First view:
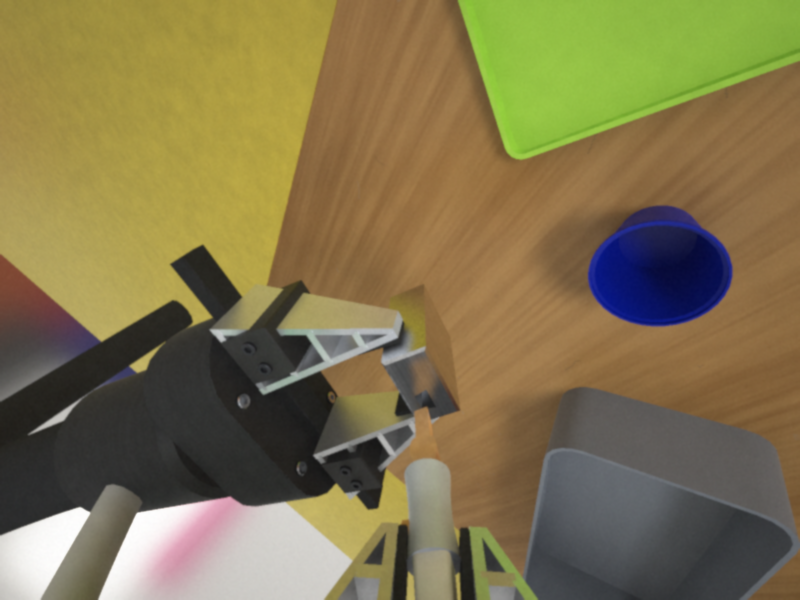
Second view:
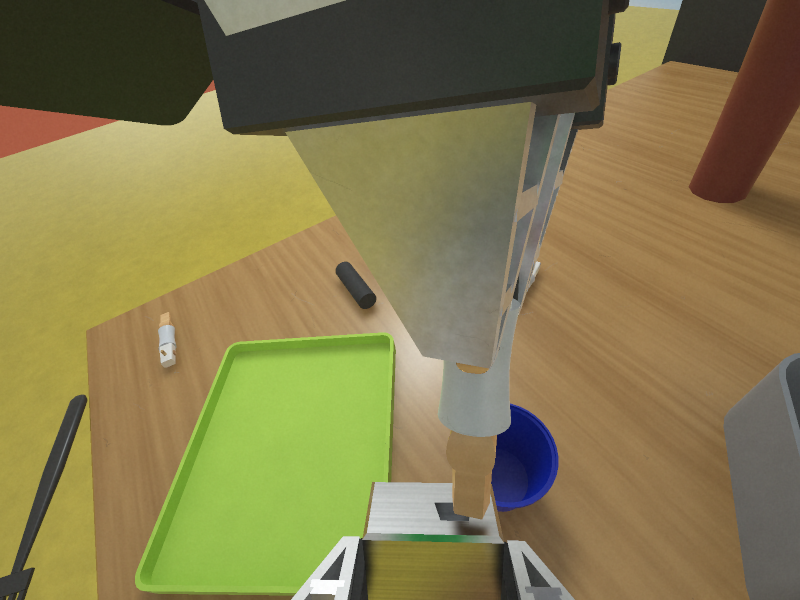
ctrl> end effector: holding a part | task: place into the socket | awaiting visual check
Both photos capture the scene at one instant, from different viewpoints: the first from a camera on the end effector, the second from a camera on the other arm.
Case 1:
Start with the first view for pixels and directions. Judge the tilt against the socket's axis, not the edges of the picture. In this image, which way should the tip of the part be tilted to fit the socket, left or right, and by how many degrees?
Right, 3 degrees
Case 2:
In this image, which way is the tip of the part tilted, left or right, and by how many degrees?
Left, 3 degrees
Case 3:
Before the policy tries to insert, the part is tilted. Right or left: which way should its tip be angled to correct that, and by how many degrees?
Right, 3 degrees
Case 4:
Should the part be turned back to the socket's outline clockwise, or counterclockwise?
counterclockwise
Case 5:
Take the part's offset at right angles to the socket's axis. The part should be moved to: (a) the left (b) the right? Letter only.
b
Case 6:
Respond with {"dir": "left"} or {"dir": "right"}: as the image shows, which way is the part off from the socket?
{"dir": "left"}
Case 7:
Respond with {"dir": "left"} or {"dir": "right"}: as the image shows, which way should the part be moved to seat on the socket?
{"dir": "right"}
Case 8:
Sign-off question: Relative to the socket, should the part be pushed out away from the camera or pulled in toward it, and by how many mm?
In toward the camera, 3.4 mm
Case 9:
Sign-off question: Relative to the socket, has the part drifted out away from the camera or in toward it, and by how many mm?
Out away from the camera, 3.4 mm
